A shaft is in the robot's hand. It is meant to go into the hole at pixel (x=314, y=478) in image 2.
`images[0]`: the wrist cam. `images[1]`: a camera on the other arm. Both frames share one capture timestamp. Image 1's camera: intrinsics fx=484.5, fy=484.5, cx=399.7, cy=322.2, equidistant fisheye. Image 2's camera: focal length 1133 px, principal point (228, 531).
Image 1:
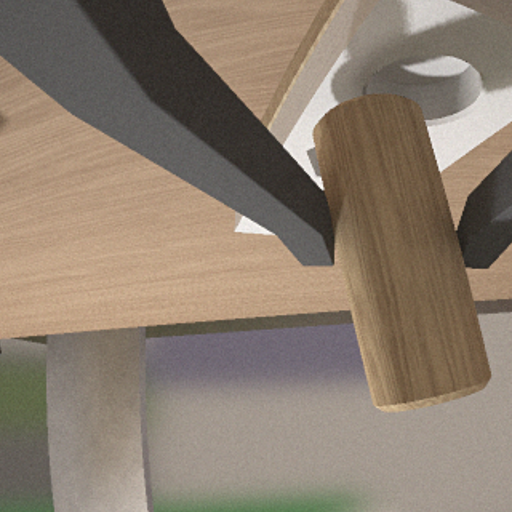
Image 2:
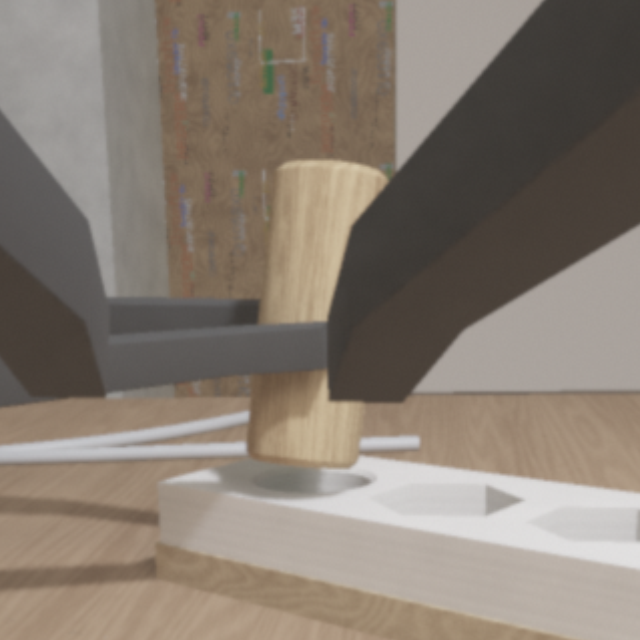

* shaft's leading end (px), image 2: (300, 463)
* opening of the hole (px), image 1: (425, 94)
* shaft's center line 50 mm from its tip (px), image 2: (321, 271)
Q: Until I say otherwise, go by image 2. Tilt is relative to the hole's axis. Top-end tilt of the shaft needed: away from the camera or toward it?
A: The top end needs tilting 9° toward the camera.
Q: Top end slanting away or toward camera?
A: away
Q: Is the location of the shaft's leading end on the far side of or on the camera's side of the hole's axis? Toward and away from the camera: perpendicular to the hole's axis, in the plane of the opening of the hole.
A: camera's side
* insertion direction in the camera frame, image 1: [-0.06, -0.99, 0.15]
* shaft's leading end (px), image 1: (366, 119)
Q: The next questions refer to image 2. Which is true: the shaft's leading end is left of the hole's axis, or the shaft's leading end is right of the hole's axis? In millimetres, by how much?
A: left, 3.5 mm
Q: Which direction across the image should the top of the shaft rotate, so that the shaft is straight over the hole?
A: Left
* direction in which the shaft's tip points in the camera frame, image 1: [-0.23, -0.97, 0.05]
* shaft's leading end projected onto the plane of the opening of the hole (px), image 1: (365, 96)
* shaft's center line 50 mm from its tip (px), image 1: (410, 298)
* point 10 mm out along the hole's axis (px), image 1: (428, 123)
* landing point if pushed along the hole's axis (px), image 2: (301, 492)
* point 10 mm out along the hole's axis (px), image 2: (313, 443)
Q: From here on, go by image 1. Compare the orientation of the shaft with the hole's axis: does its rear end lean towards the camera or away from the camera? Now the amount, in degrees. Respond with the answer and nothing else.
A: away, 6°
